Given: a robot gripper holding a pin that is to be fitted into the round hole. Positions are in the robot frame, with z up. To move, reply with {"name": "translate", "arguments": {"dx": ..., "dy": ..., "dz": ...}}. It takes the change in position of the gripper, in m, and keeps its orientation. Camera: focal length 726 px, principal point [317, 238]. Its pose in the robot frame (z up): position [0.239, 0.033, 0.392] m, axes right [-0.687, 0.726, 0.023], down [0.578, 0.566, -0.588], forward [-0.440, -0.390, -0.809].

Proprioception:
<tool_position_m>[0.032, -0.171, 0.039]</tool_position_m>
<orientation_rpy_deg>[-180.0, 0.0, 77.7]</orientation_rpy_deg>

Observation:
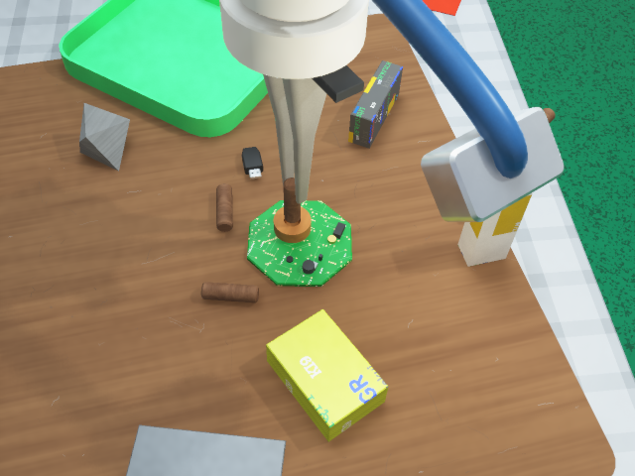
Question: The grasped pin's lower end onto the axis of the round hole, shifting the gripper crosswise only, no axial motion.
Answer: {"name": "translate", "arguments": {"dx": 0.000, "dy": 0.000, "dz": 0.000}}

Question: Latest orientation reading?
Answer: [-180.0, 0.0, 77.7]

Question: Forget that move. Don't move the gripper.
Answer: {"name": "translate", "arguments": {"dx": 0.000, "dy": 0.000, "dz": 0.000}}
